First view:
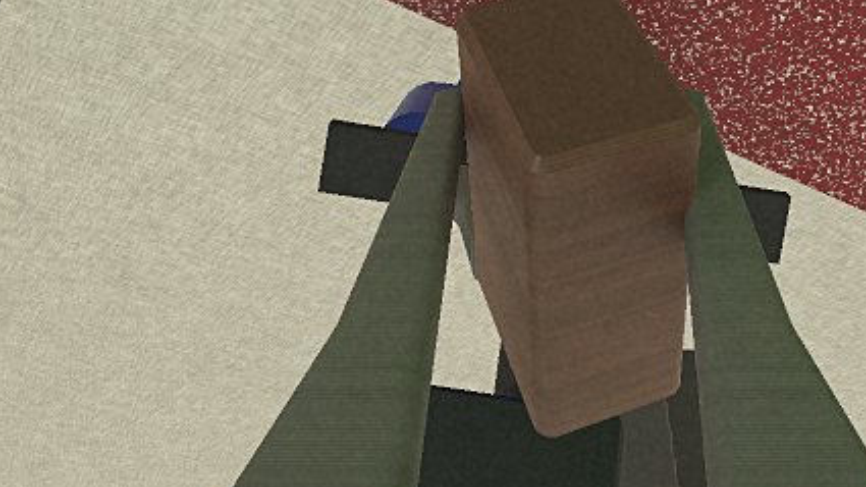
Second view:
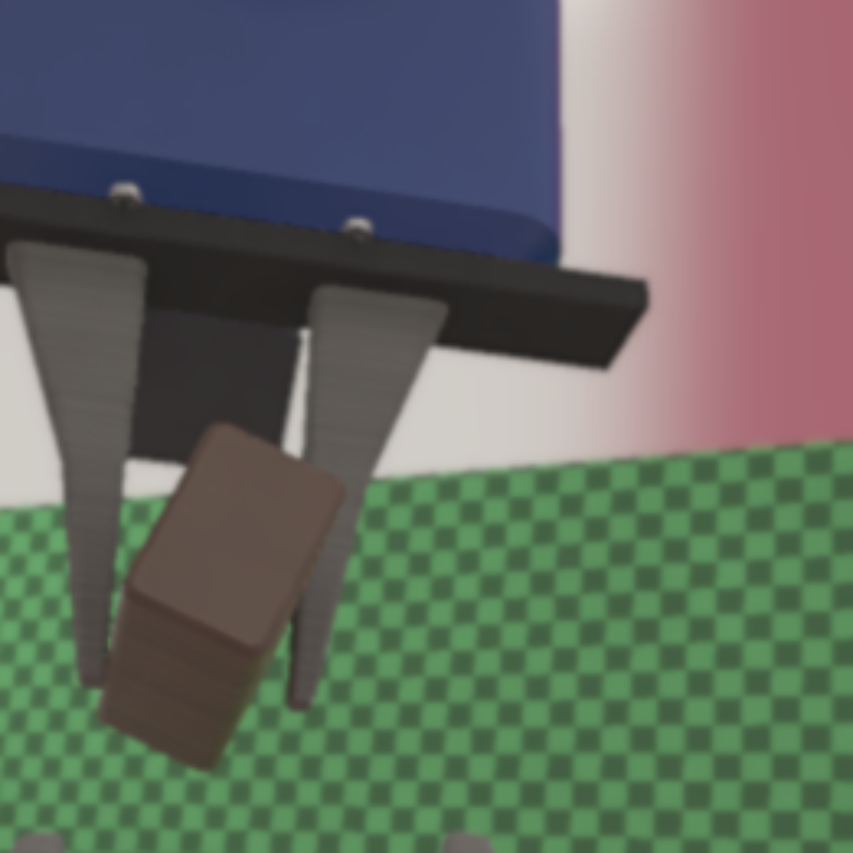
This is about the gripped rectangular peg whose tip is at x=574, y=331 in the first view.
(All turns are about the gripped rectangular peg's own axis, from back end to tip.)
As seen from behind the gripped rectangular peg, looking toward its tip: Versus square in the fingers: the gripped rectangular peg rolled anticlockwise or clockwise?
anticlockwise
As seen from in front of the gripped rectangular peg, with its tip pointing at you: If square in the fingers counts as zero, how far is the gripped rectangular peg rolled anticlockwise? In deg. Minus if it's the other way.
-21
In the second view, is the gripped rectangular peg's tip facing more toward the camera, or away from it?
toward
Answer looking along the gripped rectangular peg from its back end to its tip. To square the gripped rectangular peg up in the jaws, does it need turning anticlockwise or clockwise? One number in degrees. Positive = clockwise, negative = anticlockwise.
21
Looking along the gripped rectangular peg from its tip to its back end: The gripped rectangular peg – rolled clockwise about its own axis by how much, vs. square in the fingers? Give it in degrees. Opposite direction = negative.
21
